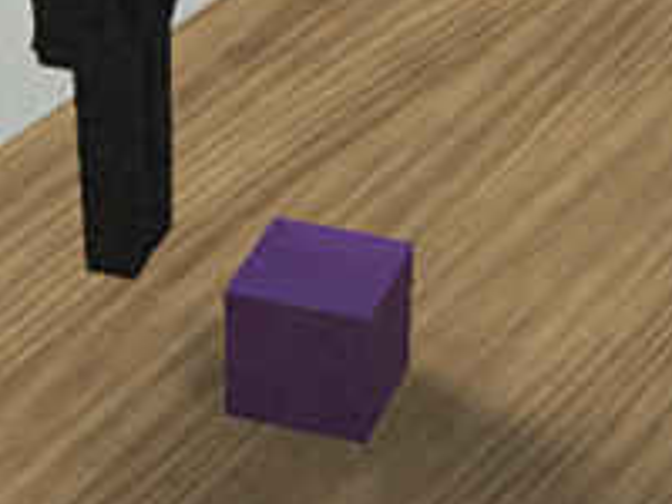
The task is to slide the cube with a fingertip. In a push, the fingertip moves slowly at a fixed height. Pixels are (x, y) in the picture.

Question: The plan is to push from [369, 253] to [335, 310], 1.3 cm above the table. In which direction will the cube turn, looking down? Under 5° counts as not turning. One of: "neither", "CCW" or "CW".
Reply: neither
